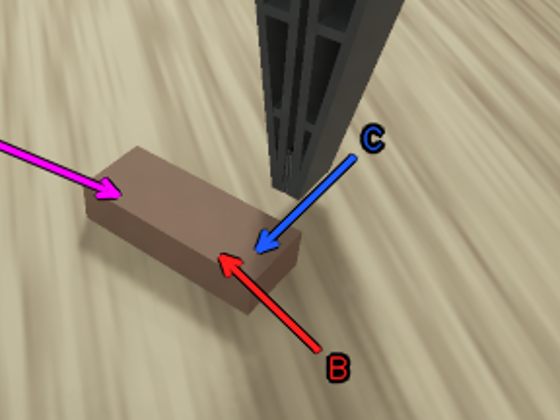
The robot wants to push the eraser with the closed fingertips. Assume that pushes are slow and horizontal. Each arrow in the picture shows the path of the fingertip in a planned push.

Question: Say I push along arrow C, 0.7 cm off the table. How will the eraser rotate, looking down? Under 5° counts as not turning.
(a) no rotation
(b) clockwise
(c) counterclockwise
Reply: b
